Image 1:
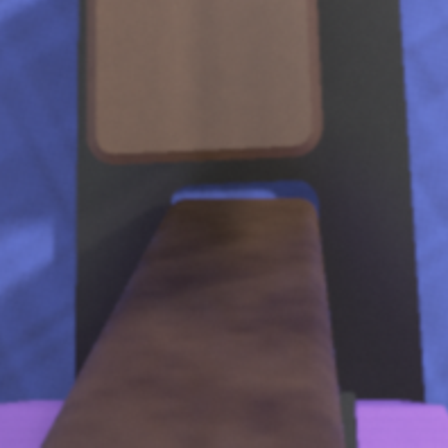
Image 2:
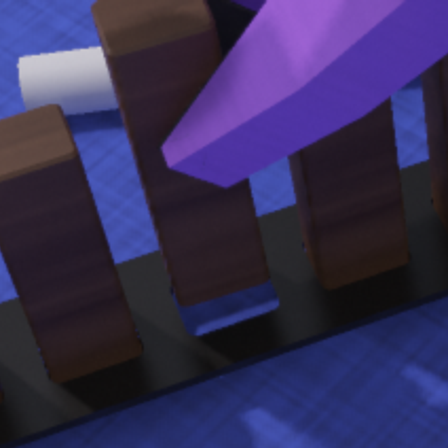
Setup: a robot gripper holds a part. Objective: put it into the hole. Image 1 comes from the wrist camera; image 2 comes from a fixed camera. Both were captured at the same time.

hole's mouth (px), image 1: [246, 288]
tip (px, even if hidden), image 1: [241, 305]
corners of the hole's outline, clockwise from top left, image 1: [169, 186], [316, 180], [326, 395], [172, 402]
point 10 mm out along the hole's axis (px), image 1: [241, 318]
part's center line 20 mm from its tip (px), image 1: [229, 381]
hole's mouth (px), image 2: [224, 295]
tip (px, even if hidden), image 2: [217, 271]
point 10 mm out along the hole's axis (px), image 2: [215, 258]
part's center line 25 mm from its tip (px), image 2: [191, 171]
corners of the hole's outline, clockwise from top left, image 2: [167, 284], [258, 254], [282, 306], [189, 338]
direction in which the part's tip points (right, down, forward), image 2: [0.04, 0.55, 0.84]
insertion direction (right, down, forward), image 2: [0.04, 0.55, 0.84]
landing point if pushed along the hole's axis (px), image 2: [223, 296]
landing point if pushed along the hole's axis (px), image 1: [244, 285]
